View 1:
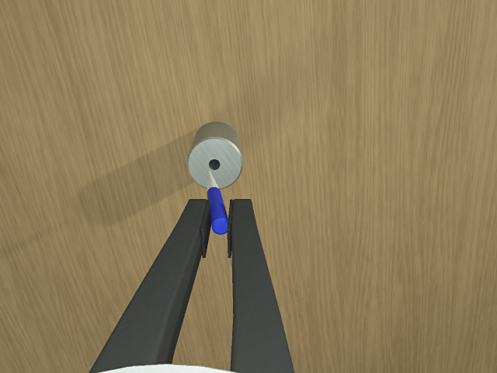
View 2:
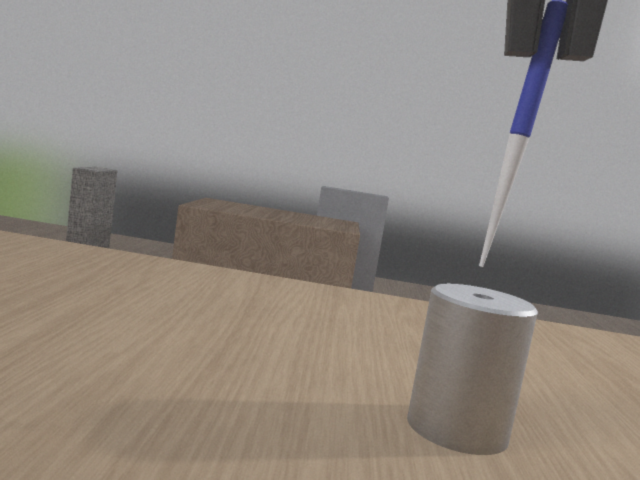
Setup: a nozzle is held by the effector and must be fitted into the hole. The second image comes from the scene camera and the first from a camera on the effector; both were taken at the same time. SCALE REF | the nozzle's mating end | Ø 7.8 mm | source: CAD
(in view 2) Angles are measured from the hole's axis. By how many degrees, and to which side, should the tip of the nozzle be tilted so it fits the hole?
4.7° to the right
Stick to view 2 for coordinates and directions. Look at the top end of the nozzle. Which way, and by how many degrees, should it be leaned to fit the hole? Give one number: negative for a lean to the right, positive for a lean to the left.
+4.7°
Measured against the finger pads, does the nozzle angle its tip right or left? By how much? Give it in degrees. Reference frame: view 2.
8.6° left
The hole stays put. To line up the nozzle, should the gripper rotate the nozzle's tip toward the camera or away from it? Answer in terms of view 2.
Rotate the tip 6.4° away from the camera.
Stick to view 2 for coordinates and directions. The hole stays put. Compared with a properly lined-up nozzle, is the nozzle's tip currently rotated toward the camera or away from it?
The tip is rotated 6.4° toward the camera.
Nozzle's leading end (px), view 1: (209, 172)
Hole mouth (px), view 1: (214, 164)
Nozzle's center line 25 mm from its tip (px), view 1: (211, 180)
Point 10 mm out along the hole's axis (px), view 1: (213, 168)
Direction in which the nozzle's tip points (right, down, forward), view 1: [-0.15, -0.27, 0.95]
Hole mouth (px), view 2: (483, 296)
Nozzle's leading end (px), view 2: (481, 266)
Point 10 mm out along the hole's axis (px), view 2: (487, 273)
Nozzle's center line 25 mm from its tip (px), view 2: (498, 206)
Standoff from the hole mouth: 12.4 mm
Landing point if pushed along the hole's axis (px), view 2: (475, 295)
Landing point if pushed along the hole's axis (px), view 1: (210, 166)
